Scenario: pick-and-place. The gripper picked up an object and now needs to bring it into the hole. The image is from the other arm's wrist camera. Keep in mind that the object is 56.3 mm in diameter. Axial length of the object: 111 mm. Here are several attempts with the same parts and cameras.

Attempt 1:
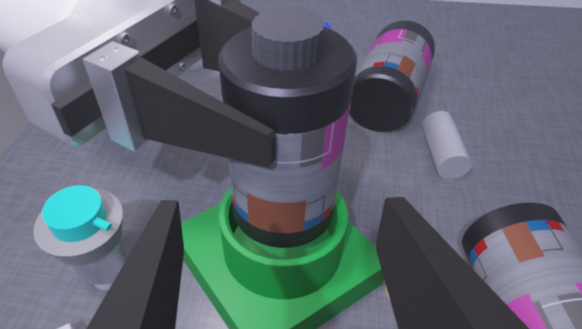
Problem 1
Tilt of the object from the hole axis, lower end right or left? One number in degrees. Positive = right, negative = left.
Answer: 0
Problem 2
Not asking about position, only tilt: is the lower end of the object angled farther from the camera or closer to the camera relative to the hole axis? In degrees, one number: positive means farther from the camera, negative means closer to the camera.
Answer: 0
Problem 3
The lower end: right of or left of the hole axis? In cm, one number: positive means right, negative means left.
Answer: 0.00
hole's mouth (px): x=282, y=211
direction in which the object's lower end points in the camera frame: [0.04, 0.67, 0.74]

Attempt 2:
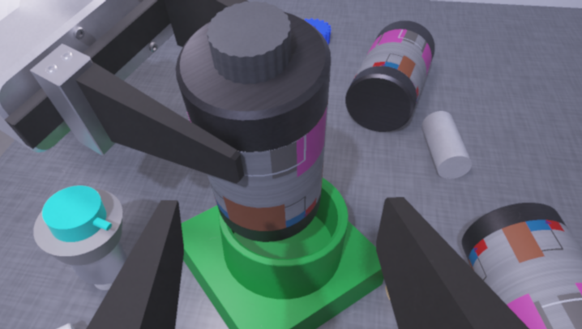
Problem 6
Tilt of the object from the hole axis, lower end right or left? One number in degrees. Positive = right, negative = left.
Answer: 3
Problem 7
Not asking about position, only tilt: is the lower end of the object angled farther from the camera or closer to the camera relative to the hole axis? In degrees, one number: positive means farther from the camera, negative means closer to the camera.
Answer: 11
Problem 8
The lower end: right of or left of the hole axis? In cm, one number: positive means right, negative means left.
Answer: -0.80
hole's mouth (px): x=282, y=211
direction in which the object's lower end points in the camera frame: [0.10, 0.52, 0.85]
